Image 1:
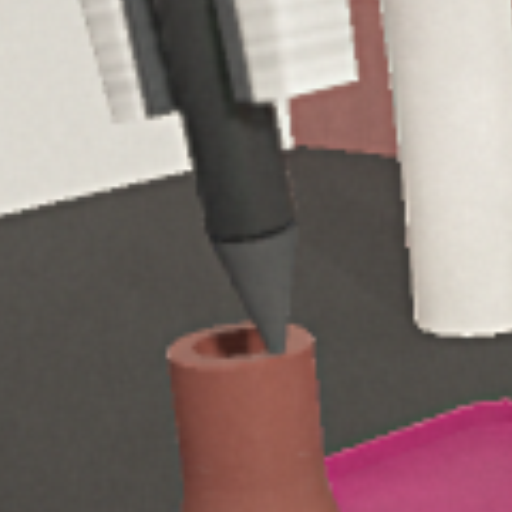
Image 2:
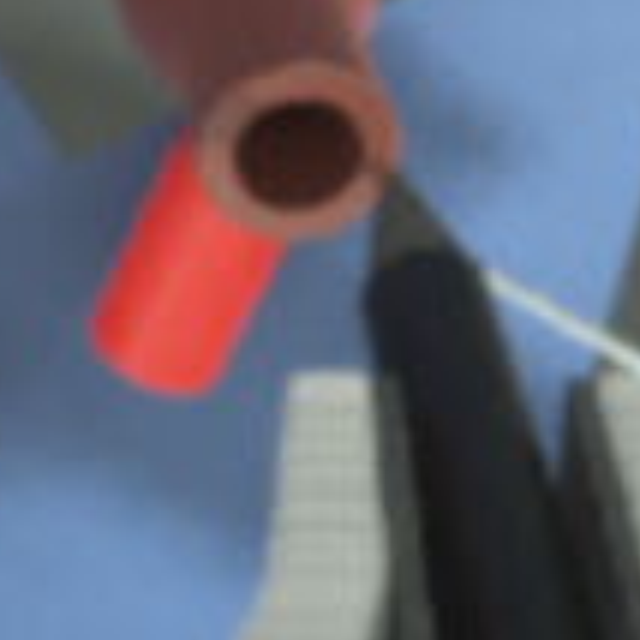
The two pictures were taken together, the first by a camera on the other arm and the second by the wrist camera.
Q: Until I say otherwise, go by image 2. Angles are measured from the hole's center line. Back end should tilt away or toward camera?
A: toward
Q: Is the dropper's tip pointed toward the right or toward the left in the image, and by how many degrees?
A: Toward the right, 3°
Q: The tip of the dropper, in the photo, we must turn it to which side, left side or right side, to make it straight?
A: left
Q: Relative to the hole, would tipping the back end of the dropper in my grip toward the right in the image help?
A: Yes
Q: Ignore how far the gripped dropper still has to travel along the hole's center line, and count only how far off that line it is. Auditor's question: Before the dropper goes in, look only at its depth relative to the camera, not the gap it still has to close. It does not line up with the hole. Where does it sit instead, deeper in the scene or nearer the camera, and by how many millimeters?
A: Deeper in the scene, 5 mm
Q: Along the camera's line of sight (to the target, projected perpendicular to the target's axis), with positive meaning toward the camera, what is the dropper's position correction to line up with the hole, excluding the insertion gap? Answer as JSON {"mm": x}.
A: {"mm": 5}
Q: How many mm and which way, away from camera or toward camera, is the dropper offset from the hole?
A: 5 mm away from the camera.
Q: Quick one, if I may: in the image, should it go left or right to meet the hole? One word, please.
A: left
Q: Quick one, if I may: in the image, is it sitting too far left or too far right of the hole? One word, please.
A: right
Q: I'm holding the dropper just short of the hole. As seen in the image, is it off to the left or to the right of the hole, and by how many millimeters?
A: To the right, 8 mm
